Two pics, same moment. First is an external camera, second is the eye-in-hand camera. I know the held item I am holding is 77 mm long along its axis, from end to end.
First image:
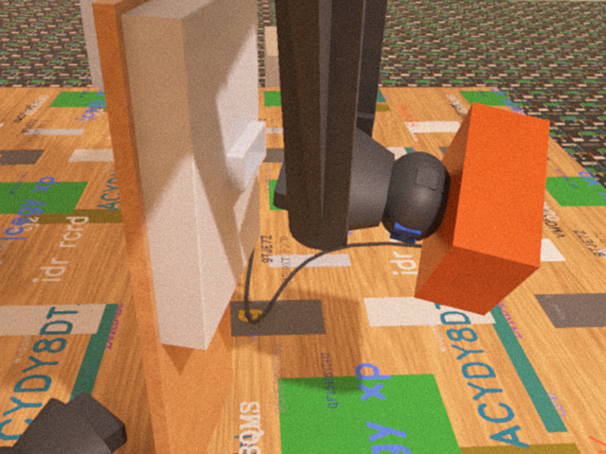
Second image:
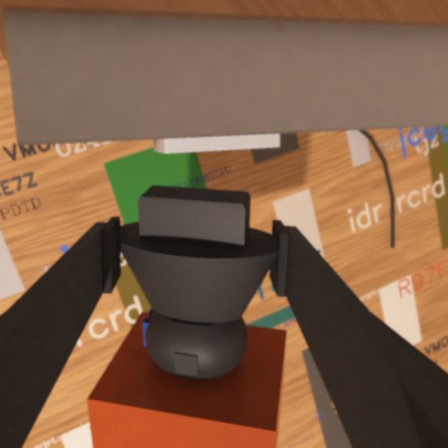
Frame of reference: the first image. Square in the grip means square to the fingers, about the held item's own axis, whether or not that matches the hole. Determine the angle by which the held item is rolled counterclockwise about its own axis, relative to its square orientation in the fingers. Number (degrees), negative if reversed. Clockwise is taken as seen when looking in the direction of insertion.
+13
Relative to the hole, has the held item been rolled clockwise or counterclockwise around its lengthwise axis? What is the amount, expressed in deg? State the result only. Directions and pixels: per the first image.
32° counterclockwise
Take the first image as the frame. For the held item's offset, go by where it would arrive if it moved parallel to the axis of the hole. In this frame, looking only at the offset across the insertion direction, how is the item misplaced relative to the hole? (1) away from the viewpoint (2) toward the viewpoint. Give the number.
2
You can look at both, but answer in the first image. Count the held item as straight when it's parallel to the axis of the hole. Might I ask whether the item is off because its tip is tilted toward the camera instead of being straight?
Yes
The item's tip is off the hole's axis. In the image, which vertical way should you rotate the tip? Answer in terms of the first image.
Down
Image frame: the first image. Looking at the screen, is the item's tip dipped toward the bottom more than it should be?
No
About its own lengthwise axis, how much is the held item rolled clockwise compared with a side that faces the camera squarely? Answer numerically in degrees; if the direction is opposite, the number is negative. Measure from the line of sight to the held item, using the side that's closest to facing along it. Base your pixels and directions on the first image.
+32
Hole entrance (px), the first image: (255, 155)
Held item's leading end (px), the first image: (283, 163)
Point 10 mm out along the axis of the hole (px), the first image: (284, 158)
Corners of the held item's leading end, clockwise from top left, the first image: (294, 123), (292, 139), (272, 204), (274, 190)
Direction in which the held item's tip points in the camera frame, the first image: [-0.97, -0.25, 0.04]
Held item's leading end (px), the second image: (194, 193)
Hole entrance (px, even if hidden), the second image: (216, 148)
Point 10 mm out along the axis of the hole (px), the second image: (217, 186)
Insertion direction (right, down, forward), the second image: [-0.03, -0.98, -0.19]
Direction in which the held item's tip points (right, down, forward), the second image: [0.00, -0.93, -0.36]
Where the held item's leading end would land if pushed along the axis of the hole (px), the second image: (193, 150)
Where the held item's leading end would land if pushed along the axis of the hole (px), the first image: (250, 160)
